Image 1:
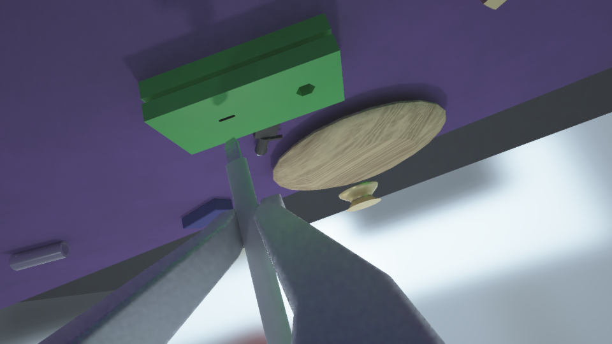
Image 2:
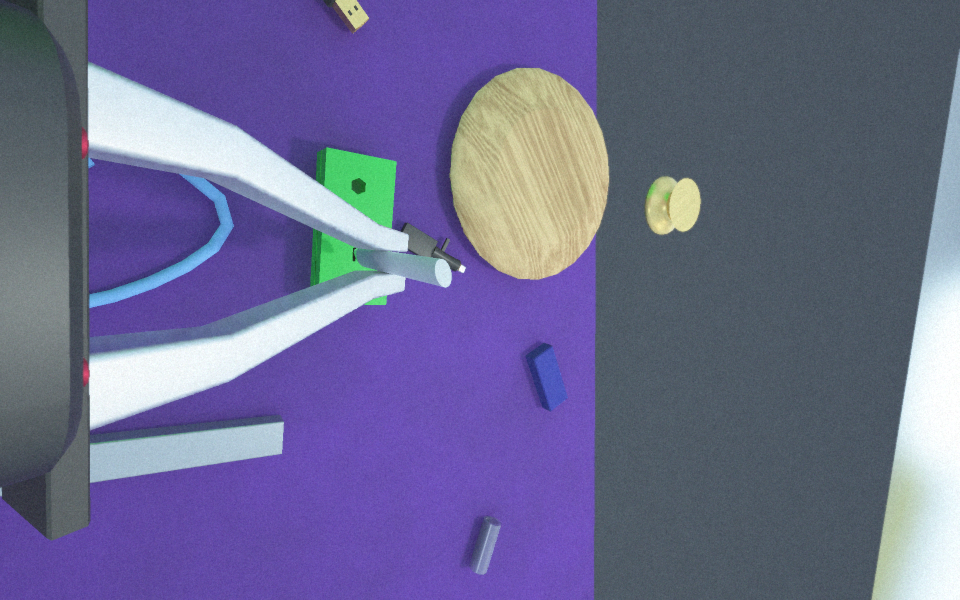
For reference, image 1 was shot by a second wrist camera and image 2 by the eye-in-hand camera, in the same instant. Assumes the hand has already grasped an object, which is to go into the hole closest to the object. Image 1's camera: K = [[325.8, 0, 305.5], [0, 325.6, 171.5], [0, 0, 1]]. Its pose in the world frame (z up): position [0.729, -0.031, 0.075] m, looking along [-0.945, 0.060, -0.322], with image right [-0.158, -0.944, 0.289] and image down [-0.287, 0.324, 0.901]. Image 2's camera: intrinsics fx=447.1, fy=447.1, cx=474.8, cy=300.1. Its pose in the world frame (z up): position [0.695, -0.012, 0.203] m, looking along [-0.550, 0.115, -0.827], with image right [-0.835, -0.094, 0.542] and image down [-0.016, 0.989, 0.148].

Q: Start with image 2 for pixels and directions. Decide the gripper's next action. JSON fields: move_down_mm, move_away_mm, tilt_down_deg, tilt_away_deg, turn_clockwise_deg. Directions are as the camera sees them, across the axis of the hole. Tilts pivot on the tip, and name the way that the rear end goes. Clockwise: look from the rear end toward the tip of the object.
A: {"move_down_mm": -0.4, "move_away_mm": 2.4, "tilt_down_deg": 0, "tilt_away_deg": 0, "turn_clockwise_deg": 23}
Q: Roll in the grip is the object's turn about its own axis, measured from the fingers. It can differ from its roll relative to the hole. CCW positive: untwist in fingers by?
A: -23°
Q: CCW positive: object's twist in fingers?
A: +23°
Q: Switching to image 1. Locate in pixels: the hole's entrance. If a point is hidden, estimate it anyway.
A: (227, 118)
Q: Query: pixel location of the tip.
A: (230, 140)
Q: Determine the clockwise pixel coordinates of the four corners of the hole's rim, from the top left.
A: (218, 120), (234, 114), (235, 116), (219, 122)
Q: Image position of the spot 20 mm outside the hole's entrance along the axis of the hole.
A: (240, 170)
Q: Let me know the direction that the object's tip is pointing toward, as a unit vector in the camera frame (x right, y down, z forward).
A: [-0.29, -0.90, 0.32]
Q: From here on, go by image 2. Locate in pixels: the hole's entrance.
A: (354, 254)
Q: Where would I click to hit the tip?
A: (355, 255)
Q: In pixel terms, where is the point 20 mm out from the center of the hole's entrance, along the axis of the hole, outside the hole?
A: (370, 257)
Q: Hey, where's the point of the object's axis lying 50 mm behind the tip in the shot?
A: (407, 266)
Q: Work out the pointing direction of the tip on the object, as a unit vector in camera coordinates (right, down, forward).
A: [-0.54, -0.15, 0.83]
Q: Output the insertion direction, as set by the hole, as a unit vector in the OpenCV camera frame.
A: [-0.54, -0.15, 0.83]
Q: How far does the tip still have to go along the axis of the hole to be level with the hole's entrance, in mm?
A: 10 mm
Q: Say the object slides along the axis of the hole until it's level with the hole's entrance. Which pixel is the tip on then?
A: (348, 254)
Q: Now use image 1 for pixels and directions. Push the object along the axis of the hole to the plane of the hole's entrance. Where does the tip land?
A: (224, 115)
